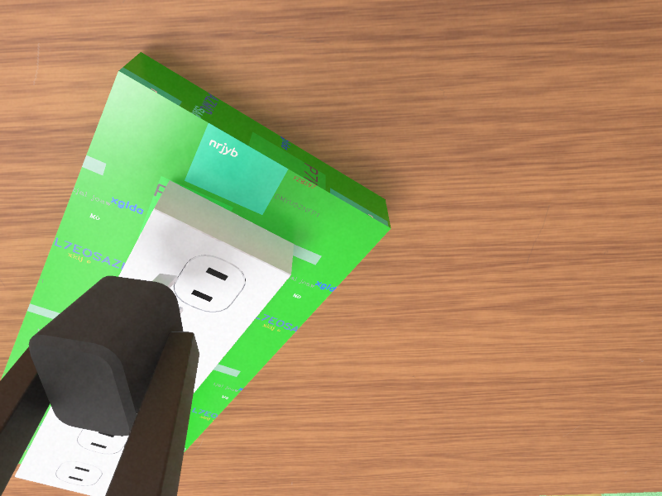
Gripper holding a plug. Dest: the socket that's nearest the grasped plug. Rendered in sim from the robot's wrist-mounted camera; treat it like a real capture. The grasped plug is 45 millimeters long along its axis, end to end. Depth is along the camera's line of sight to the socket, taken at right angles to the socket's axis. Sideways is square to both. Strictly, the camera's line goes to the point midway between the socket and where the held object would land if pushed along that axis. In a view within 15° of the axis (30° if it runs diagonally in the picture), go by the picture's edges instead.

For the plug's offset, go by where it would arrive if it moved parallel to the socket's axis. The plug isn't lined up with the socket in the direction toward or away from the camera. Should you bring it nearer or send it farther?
Farther

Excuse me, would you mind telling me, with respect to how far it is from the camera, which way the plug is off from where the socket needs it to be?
Too near the camera

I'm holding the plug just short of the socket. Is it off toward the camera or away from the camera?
It's off toward the camera.

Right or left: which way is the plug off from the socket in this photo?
It's off to the left.

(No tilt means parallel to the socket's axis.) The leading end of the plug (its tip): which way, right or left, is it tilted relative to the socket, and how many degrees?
Right, 15°

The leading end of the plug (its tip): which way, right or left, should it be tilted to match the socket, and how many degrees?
Left, 15°

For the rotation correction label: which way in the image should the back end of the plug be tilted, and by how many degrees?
Right, 15°

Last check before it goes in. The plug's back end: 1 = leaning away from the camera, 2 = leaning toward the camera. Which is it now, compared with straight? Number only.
2

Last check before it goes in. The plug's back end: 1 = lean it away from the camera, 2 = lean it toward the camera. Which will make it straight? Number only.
1

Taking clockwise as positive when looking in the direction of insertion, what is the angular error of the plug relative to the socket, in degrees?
-34°

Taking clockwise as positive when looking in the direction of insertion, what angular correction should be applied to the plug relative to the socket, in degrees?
34°
